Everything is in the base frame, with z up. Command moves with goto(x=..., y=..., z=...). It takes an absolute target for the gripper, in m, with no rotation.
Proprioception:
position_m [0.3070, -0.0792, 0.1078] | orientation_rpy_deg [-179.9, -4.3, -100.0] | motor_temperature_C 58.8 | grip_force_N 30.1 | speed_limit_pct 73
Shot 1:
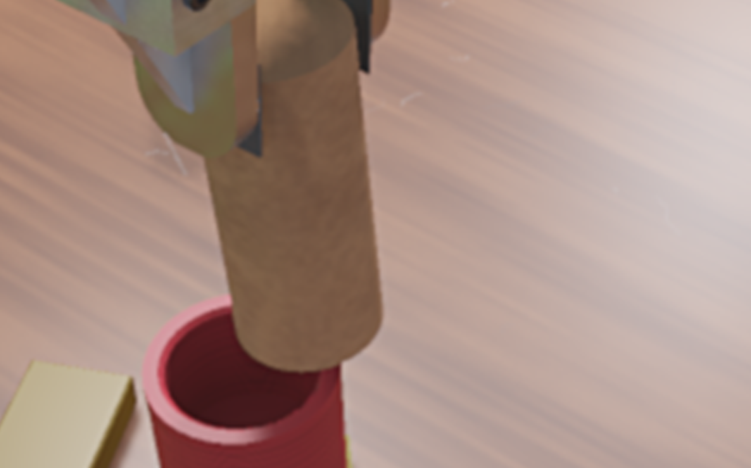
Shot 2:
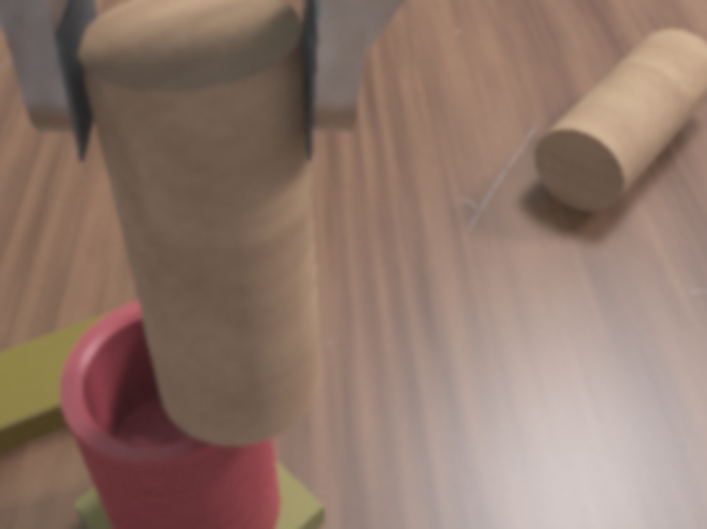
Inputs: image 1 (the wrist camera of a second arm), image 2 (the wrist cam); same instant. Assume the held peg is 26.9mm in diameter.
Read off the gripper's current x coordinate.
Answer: 0.3070
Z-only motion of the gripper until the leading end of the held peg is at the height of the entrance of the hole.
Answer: goto(x=0.3070, y=-0.0792, z=0.1050)
